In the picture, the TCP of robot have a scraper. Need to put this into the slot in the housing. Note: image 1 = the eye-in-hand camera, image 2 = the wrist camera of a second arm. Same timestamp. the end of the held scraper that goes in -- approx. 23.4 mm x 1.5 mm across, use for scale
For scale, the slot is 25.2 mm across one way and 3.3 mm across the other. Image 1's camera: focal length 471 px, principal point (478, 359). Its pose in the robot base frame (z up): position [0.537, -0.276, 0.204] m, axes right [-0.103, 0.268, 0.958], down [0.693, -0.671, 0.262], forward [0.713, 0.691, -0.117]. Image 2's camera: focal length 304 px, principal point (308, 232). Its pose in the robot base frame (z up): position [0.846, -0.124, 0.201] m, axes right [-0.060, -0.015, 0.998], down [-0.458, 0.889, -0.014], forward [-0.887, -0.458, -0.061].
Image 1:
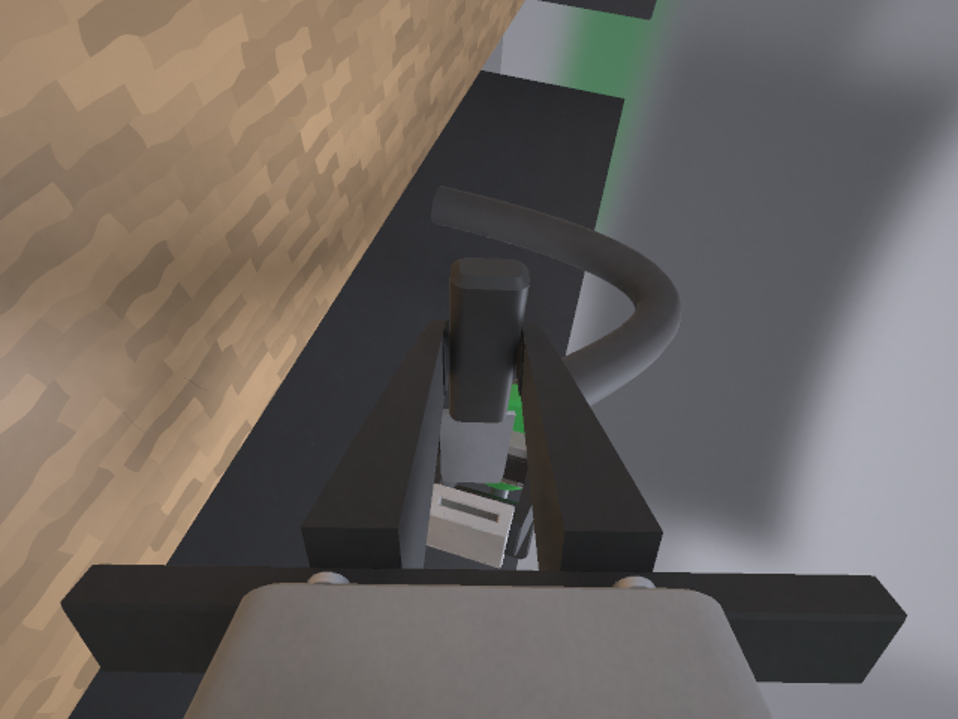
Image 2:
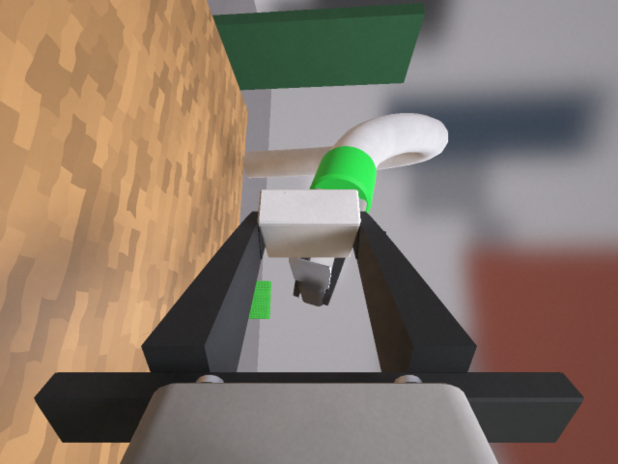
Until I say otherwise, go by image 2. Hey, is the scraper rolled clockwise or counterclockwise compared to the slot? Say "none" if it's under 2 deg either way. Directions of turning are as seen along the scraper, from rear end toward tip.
Counterclockwise
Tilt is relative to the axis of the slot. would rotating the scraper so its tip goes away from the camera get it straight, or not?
yes
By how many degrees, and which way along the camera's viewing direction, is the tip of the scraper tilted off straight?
4.5° toward the camera
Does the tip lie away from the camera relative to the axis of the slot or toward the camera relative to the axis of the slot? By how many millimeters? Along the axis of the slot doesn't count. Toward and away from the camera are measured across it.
Toward, 0.8 mm
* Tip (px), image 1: (471, 481)
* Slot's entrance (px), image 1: (468, 508)
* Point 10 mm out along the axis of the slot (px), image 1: (469, 496)
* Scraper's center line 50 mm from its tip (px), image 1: (477, 408)
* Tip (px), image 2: (309, 261)
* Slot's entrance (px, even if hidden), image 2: (308, 243)
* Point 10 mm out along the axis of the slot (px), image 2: (308, 252)
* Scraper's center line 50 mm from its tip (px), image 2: (311, 284)
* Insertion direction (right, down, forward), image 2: [0.00, -0.46, -0.89]
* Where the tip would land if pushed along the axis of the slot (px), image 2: (309, 244)
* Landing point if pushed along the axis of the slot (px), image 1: (469, 507)
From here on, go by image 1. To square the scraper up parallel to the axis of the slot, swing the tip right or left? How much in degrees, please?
Right, 0.7 deg
